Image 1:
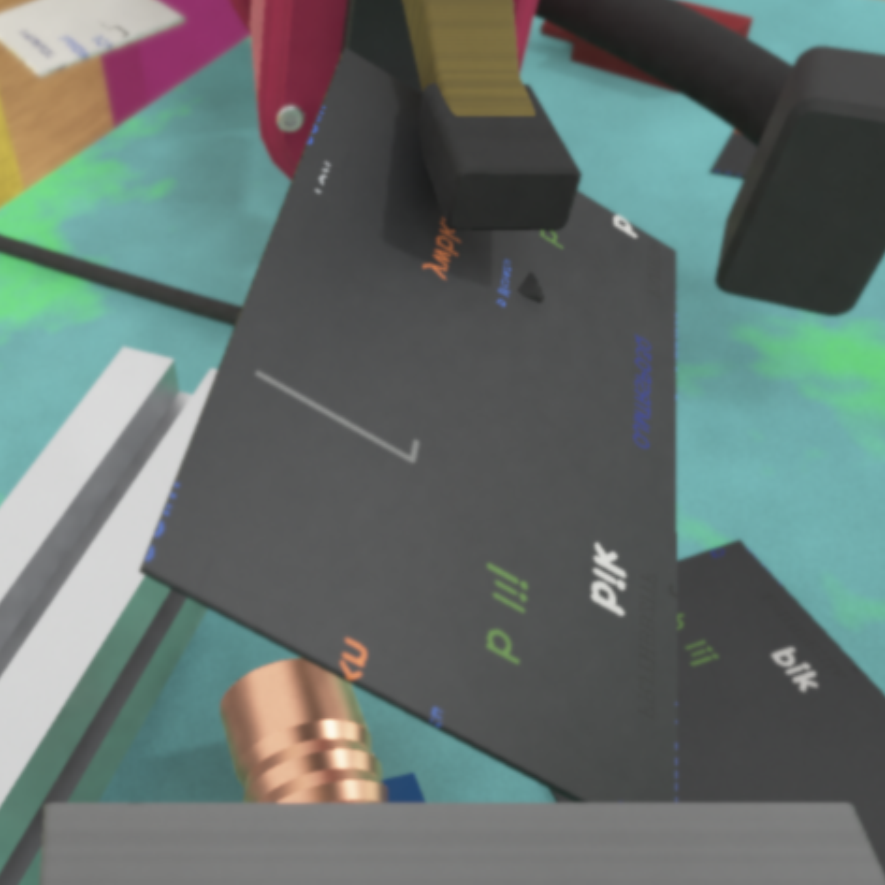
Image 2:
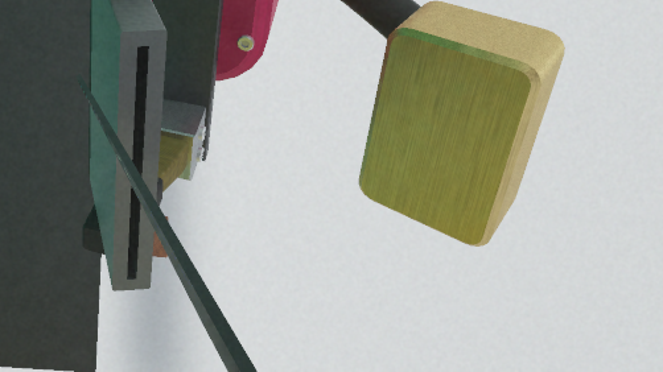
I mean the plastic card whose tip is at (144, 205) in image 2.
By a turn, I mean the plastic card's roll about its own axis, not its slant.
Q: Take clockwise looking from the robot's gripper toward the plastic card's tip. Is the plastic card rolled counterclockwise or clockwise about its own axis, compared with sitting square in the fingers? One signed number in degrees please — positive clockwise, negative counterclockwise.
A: -27
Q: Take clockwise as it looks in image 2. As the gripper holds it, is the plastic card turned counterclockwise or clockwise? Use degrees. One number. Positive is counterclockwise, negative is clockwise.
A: 27
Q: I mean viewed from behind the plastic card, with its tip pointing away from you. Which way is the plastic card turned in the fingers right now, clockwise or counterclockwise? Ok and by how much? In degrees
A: counterclockwise, 27 deg
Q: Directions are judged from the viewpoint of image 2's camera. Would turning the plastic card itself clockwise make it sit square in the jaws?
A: yes
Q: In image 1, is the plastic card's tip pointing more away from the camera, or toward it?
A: toward
